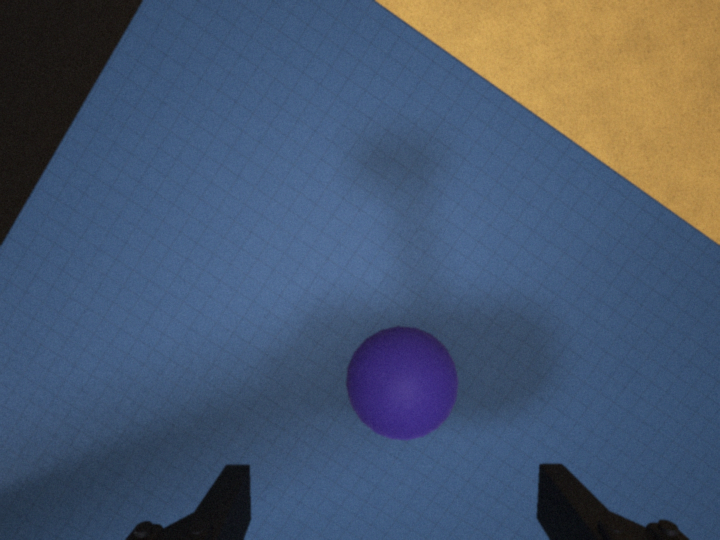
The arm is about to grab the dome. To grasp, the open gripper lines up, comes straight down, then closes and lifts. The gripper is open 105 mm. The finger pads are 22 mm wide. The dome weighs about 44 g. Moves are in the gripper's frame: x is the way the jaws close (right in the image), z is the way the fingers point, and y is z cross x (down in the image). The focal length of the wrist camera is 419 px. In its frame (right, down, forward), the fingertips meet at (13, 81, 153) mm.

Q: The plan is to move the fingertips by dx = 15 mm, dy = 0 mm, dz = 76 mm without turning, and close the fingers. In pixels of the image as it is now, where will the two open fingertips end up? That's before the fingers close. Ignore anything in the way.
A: (314, 404) and (505, 404)

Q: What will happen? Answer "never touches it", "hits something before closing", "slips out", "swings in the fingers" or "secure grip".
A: slips out
